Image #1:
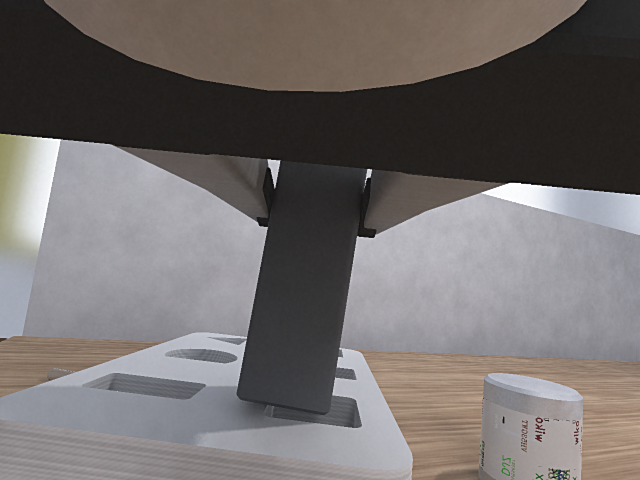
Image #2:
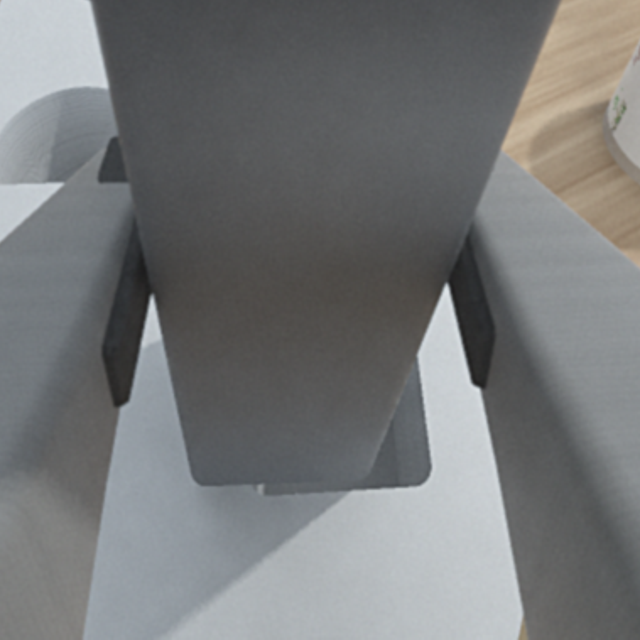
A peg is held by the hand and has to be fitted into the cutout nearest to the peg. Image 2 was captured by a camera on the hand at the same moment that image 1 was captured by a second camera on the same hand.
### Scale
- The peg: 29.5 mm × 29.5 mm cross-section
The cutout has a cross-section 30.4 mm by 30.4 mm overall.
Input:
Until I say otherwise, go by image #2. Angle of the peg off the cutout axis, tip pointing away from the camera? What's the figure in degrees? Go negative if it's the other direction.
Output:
-1
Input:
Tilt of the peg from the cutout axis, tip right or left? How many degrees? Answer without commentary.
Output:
3 degrees left
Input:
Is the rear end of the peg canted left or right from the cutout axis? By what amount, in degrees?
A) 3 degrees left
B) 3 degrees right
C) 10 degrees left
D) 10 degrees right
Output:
B
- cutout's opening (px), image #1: x=313, y=406
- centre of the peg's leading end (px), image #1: x=286, y=395
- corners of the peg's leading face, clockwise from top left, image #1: x=255, y=379, x=325, y=392, x=325, y=415, x=238, y=399
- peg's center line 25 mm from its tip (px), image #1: x=299, y=322
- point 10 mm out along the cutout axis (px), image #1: x=317, y=375
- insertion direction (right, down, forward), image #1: [-0.11, 0.99, -0.11]
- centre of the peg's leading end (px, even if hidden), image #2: x=282, y=387
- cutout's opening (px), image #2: x=337, y=391
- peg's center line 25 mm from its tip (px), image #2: x=287, y=326
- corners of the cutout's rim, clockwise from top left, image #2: x=254, y=309, x=411, y=303, x=434, y=486, x=248, y=497
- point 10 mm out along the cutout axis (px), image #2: x=339, y=371
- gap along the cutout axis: 2.1 mm
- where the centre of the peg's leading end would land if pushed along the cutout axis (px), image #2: x=283, y=391
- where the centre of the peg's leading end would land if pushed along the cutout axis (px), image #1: x=285, y=402
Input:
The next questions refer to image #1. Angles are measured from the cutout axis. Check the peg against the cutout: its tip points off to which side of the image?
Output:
Left
